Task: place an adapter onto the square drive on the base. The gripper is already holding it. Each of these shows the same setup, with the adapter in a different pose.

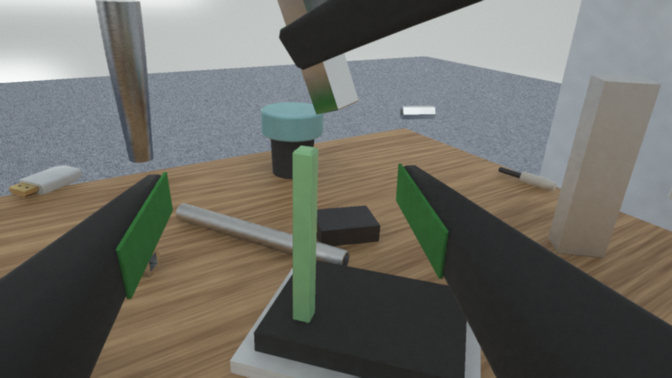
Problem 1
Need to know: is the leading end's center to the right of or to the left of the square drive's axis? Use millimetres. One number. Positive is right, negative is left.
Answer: 9
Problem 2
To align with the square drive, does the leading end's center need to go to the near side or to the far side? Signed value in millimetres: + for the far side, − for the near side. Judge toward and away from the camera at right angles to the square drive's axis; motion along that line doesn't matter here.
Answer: 3
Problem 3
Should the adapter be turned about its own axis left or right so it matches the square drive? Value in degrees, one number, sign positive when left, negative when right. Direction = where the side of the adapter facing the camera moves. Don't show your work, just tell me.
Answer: 20.6
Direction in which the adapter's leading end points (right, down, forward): [0.31, 0.89, 0.33]

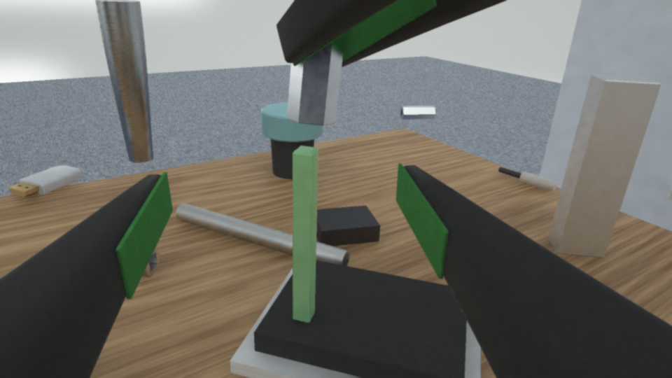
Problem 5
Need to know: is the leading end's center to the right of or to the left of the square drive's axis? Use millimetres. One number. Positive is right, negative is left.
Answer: 2
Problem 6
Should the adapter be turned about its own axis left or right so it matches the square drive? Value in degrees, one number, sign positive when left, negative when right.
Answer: -11.8
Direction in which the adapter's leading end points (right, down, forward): [-0.11, 0.95, 0.30]

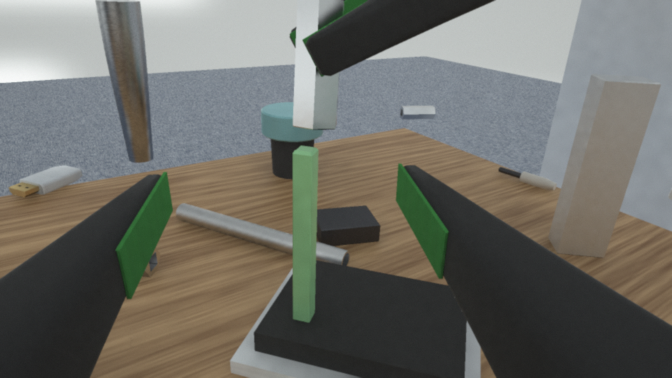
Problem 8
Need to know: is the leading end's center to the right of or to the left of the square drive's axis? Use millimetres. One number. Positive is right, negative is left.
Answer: 3
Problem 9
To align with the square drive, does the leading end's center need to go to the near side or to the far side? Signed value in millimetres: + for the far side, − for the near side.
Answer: 0
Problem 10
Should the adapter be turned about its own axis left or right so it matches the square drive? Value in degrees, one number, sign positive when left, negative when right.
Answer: 12.9
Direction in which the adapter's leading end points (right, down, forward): [-0.06, 0.96, 0.29]

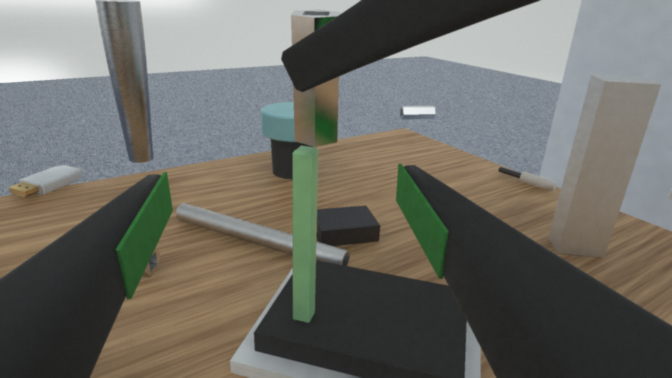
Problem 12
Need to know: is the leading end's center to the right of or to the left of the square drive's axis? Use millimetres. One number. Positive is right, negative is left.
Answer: 3
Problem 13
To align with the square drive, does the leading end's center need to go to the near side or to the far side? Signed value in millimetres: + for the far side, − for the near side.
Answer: 1
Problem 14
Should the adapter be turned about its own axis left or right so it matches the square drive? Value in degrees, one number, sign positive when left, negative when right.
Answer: 14.1
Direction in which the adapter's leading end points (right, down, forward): [-0.02, 0.87, 0.49]

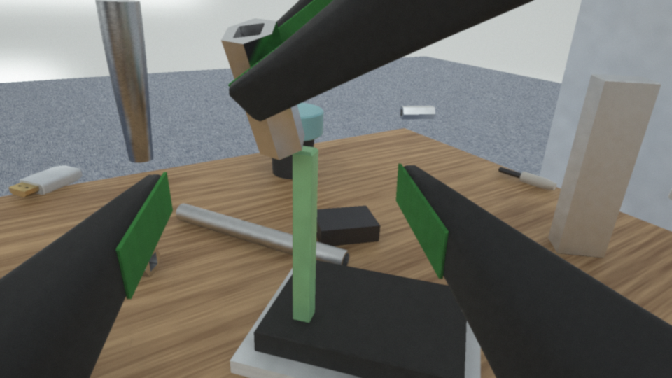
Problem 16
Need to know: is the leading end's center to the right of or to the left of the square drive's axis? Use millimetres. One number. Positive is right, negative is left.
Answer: -7
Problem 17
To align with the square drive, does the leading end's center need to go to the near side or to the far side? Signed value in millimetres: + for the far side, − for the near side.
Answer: 4
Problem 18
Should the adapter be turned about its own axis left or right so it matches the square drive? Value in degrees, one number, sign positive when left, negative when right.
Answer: 11.6
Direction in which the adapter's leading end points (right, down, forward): [0.15, 0.72, 0.68]

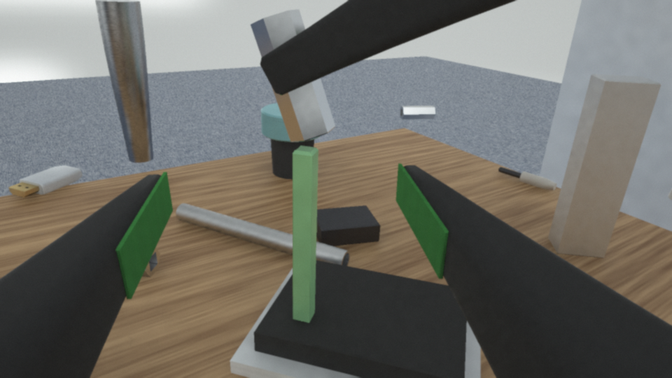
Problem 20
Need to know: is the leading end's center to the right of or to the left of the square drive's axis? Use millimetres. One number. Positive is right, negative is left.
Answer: 2
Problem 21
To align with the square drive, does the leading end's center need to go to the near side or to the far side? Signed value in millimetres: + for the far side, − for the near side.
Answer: -1
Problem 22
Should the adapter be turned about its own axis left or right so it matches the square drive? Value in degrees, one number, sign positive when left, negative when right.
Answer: -2.2
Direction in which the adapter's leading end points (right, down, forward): [0.29, 0.91, 0.29]

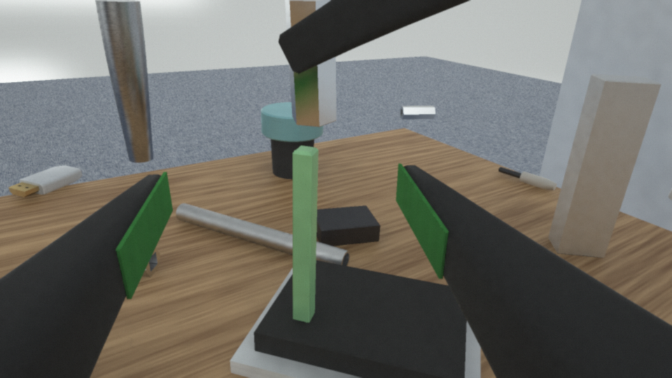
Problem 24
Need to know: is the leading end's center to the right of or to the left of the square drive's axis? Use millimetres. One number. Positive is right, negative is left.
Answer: 2
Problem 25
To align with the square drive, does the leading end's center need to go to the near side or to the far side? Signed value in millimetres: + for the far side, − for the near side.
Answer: -7
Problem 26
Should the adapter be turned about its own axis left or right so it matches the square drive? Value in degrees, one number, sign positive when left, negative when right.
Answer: -28.6
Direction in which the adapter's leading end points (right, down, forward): [0.01, 0.87, 0.49]

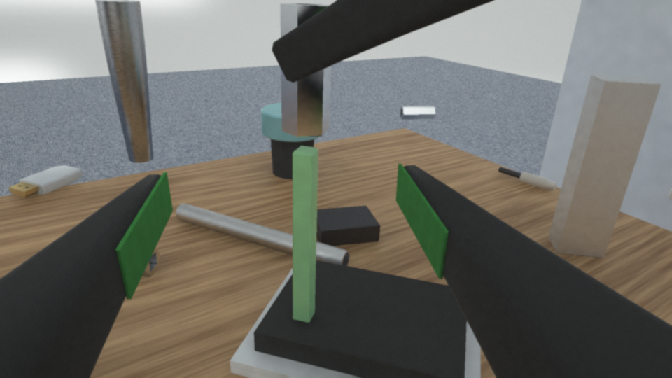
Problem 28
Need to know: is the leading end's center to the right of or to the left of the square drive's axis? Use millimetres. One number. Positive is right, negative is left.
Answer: 0
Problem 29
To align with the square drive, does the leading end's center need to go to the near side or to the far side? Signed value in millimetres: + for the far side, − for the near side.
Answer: 0
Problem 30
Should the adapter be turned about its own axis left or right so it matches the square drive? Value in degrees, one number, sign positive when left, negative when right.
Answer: 0.0
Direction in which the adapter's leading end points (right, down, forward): [-0.04, 0.91, 0.41]
